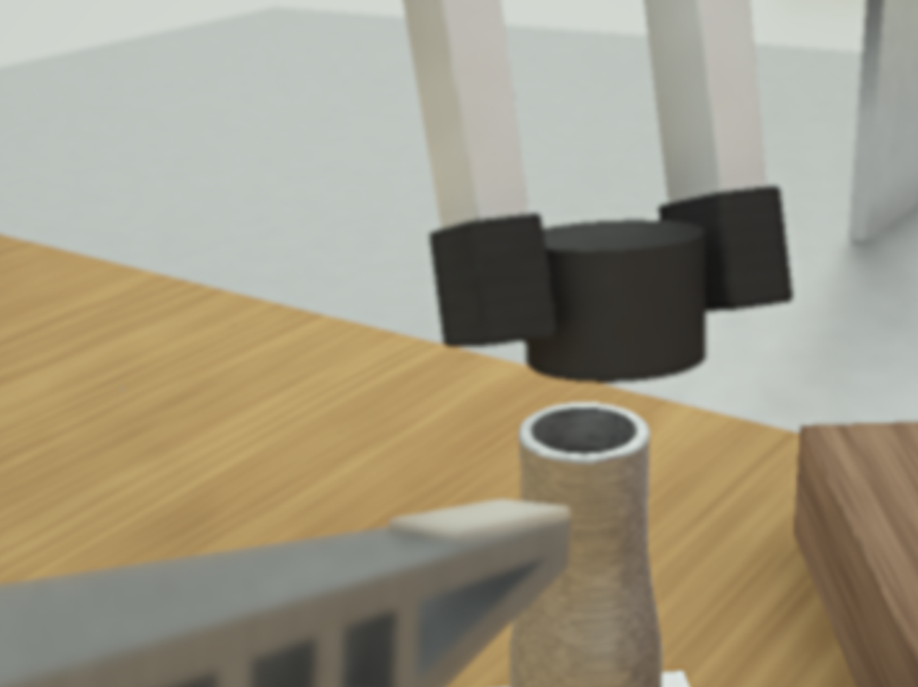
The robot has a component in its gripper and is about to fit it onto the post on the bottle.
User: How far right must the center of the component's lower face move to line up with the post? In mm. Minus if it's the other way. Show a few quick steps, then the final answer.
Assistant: Bottom at [615, 359], post at [583, 429]
Gap along the axis ≈ 16.5 mm
Pushed straight on, it lands at [615, 464]
Its miss has a component of 31.2 px right
Scale that way ≈ 6.79 px/mm
Offset = 31.2 / 6.79 = 4.6 mm
Answer: -4.6
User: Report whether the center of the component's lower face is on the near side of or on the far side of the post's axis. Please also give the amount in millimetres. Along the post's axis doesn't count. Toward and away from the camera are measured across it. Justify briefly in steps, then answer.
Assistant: Bottom at [615, 359], post at [583, 429]
Gap along the axis ≈ 16.5 mm
Pushed straight on, it lands at [615, 464]
Its miss has a component of 34.4 px to the near side
Scale that way ≈ 3.08 px/mm
Offset = 34.4 / 3.08 = 11.2 mm
Answer: near side, 11.2 mm
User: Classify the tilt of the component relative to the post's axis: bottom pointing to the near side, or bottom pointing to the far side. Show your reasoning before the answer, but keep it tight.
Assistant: If it were straight, the component would be seen about 67° from end-on
It's seen about 75° from end-on
Its top leans 75 - 67 = 8° to the far side, so its bottom points to the near side
Answer: near side
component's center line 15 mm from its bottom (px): [611, 253]
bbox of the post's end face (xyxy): [518, 401, 649, 460]
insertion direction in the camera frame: [0.05, 0.92, 0.39]
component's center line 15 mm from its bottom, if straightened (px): [615, 257]
